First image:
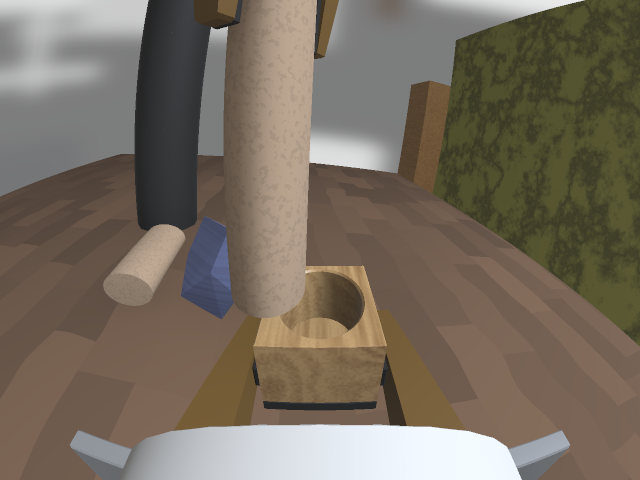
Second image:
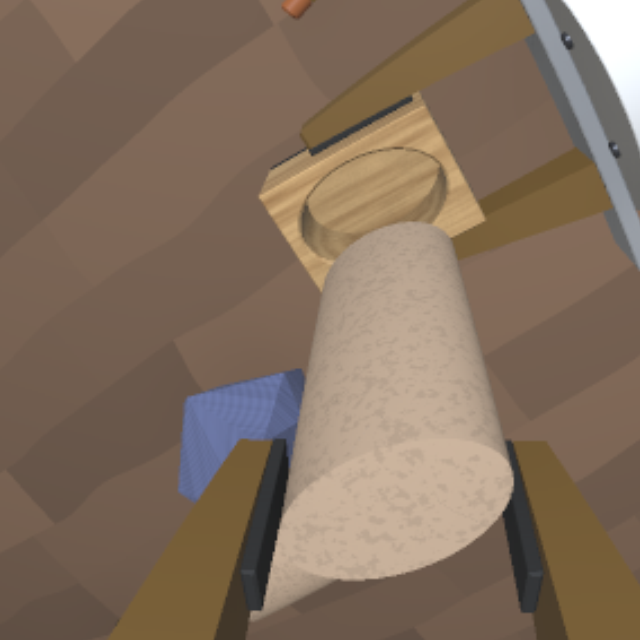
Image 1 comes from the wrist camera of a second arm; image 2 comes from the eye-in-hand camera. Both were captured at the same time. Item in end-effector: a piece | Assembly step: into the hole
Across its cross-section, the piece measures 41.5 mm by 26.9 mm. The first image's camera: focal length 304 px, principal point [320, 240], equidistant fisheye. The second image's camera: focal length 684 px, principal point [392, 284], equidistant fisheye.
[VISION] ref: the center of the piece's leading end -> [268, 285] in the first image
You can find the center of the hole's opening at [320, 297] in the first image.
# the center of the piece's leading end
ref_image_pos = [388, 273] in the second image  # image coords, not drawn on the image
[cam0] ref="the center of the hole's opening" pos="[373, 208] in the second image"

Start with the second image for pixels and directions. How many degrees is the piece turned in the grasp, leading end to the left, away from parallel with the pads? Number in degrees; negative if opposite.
1

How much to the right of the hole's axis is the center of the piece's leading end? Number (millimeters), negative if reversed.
3.3

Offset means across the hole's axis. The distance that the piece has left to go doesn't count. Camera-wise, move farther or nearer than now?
Nearer

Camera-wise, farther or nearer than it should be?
Farther

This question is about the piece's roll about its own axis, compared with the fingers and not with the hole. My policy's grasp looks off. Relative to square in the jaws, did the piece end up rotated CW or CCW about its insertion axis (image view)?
CCW

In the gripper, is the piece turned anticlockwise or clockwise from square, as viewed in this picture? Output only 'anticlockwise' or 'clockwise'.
anticlockwise

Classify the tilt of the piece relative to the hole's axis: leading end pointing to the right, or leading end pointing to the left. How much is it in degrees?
1° right

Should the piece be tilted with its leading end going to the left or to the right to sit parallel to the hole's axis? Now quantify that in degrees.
1° left

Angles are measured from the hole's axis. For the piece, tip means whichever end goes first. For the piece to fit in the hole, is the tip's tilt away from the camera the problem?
Yes

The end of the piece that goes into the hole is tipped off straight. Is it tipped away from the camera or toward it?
away

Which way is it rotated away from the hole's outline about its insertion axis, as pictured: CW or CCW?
CCW

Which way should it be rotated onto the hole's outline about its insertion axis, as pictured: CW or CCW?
CW

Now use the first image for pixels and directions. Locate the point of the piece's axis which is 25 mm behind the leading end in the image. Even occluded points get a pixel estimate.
[267, 220]

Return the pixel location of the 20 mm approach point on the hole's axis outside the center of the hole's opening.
[320, 244]

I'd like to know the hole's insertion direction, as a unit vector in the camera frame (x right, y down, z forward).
[0.00, 0.93, 0.36]

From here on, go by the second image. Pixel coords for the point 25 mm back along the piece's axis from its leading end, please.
[388, 312]

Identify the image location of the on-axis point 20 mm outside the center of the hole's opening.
[374, 235]

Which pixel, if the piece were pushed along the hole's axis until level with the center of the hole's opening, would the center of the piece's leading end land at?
[387, 271]

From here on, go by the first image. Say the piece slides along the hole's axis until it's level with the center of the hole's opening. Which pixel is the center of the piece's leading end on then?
[269, 289]

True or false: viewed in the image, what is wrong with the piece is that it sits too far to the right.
False
